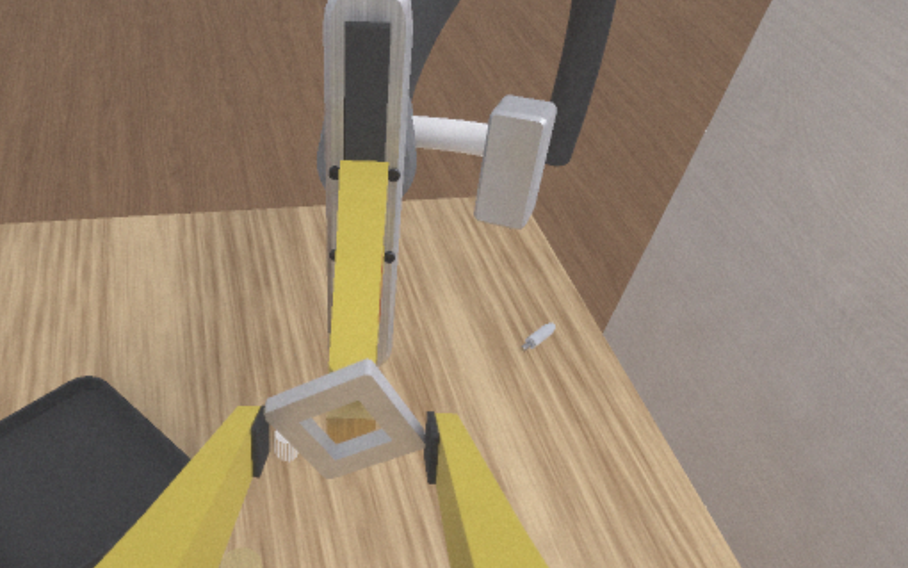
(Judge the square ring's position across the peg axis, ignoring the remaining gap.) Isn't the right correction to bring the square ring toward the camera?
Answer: No
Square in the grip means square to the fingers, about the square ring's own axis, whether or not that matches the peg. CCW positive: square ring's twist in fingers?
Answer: +31°
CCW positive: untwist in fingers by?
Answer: -31°
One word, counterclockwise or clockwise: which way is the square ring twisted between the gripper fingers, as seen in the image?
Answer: counterclockwise
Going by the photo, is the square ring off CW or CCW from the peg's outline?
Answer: It's off 31° CCW.
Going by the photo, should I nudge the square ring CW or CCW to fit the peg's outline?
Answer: Nudge it 31° CW.
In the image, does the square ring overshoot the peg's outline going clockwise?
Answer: No.
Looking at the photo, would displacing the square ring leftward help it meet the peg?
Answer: No
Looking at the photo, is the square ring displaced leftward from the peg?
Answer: Yes
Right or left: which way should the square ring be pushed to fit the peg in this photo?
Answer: It should be pushed to the right.
